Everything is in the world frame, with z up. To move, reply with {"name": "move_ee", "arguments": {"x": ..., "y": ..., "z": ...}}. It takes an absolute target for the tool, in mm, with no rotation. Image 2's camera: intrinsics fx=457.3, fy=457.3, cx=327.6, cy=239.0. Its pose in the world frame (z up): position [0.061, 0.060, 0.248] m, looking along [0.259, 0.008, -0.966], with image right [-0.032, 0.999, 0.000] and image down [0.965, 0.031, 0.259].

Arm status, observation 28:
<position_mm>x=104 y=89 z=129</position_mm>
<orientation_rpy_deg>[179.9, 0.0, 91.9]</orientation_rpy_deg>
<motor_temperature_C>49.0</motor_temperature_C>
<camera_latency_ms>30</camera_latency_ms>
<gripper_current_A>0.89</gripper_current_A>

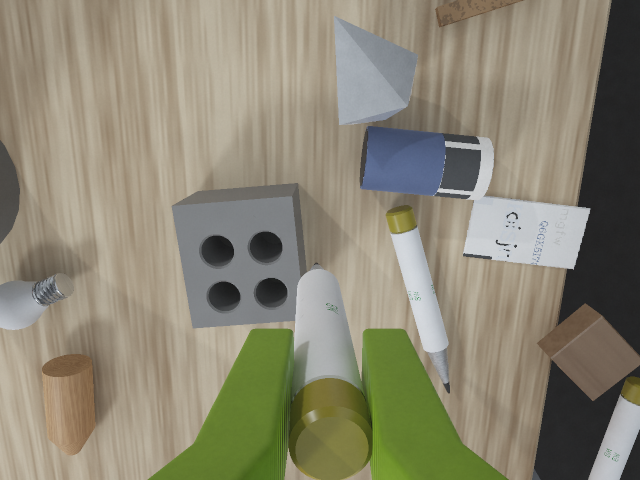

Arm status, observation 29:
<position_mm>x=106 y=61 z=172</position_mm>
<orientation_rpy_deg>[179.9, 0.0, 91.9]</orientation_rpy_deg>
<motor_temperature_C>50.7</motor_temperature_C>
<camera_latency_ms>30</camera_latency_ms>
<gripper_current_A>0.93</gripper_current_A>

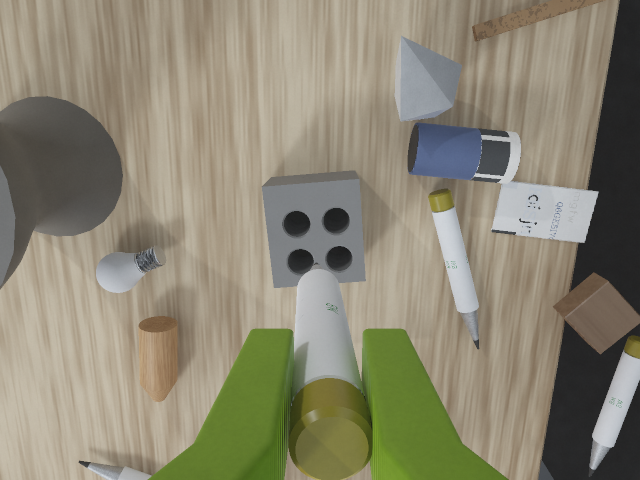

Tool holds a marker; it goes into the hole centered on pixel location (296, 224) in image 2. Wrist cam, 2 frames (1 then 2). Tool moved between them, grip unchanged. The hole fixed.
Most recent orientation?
[179.9, 0.0, 91.9]
